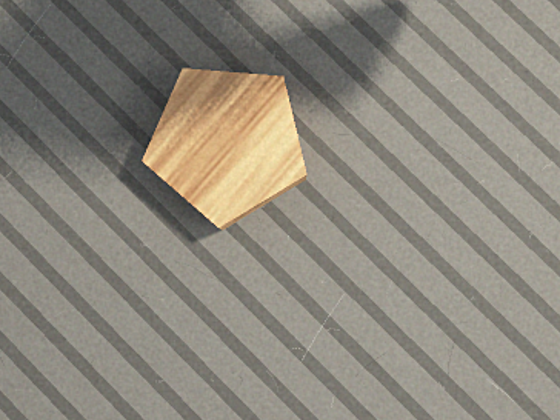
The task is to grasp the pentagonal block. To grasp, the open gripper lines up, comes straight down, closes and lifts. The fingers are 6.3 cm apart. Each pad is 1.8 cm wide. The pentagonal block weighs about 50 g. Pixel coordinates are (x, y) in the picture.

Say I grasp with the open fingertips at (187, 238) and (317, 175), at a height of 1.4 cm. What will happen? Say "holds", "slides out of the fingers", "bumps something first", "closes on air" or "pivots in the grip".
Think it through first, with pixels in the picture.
Way in: clear.
The fingers overlap it by 1.1 cm from their tips.
Width at the pads: 4.9 cm
Once gripped, the pads press on it about 20° from head-on.
Weight: about 50 g
Center of mass: (228, 144), 2.7 cm horizontally from the middle of where it's gripped
The pads can hold that.
Answer: holds
